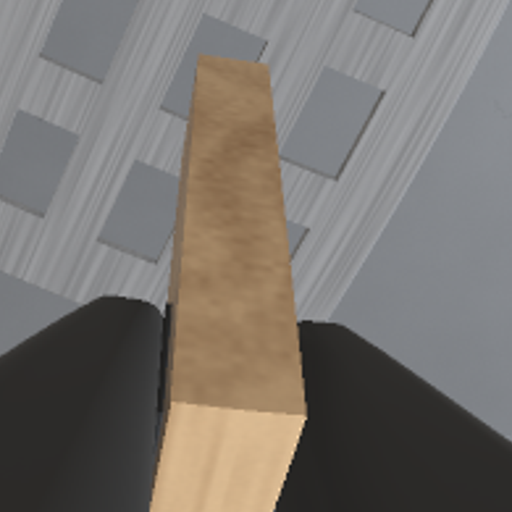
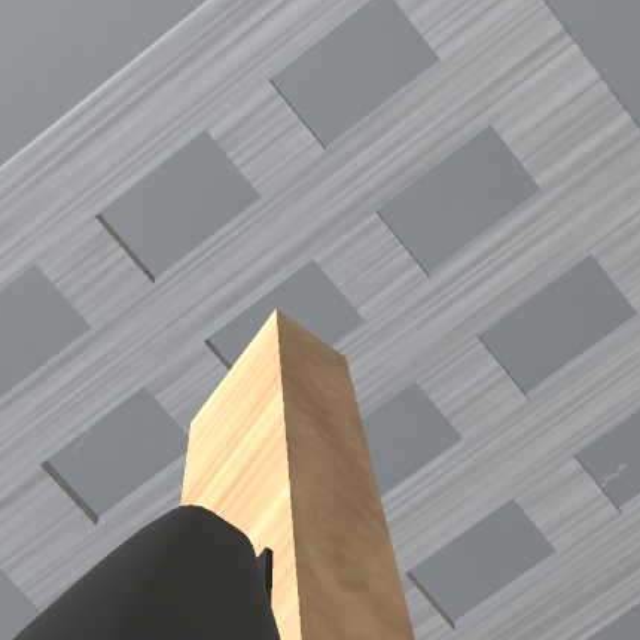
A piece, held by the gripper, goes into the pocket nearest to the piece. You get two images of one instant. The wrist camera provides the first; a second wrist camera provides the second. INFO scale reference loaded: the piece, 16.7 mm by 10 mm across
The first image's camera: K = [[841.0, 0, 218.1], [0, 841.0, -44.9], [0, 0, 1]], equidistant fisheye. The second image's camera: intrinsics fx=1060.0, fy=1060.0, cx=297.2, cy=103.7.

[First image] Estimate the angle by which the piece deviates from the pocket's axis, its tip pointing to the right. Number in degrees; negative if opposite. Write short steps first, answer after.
Tip at [224, 110]
50 mm back along its center line: [221, 345]
If it were straight, that would be at [227, 313]
The difference has a component of 5.5 px to the left
At about 10.92 px/mm, that's 5.5 / 10.92 = 0.5 mm
Its back end leans asin(0.5 / 50) = 1° that way, so its tip points to the right
Answer: 1
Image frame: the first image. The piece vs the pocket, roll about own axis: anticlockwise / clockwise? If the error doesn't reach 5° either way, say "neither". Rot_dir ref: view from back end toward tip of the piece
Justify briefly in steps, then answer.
Across its tip, its midline runs from [190, 105] to [258, 115]
Matched to the pocket, that would run from [192, 98] to [255, 123]
So it's rolled about 15° anticlockwise
Answer: Anticlockwise
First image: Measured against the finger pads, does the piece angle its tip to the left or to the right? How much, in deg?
0°
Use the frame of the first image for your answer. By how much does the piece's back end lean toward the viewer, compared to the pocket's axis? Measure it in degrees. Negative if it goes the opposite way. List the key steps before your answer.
If it were straight, the piece would be seen about 22° from end-on
It's seen about 26° from end-on
Its back end leans 26 - 22 = 4° away from the viewer, so its tip points toward the viewer
Answer: -4
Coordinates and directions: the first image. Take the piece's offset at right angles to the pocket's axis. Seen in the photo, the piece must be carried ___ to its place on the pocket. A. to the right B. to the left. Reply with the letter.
B
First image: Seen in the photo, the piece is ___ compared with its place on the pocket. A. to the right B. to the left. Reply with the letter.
A
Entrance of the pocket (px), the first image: [212, 75]
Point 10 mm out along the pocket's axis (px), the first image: [212, 97]
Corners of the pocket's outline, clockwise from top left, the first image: [203, 12], [268, 41], [221, 135], [158, 109]
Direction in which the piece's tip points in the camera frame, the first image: [0.01, -0.27, 0.96]
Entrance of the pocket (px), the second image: [285, 333]
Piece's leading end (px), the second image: [268, 389]
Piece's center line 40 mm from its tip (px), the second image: [277, 593]
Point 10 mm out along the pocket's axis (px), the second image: [284, 366]
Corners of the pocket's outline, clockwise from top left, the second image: [203, 341], [313, 258], [368, 324], [259, 405]
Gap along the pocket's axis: 16.8 mm
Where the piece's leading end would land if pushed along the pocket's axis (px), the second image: [271, 330]
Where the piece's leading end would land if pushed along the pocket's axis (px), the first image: [223, 72]
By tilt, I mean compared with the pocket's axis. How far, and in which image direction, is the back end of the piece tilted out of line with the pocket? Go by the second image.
2° to the right
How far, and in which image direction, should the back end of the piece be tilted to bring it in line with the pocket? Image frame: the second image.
2° to the left
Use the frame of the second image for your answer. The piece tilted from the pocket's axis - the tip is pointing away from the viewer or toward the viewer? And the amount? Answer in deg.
Away, 4°
